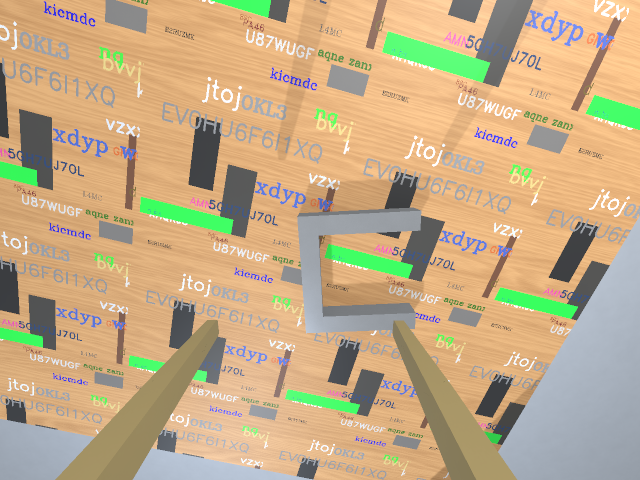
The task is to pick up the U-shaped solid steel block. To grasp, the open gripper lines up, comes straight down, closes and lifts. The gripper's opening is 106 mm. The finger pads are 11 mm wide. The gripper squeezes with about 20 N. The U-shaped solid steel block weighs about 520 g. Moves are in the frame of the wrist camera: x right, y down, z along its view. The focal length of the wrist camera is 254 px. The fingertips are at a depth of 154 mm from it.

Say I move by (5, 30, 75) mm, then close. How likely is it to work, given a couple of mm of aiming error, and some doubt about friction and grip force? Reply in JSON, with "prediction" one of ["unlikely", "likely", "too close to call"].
{"prediction": "unlikely"}

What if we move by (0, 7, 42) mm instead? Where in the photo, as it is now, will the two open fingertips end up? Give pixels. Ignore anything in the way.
(240, 317) and (377, 317)
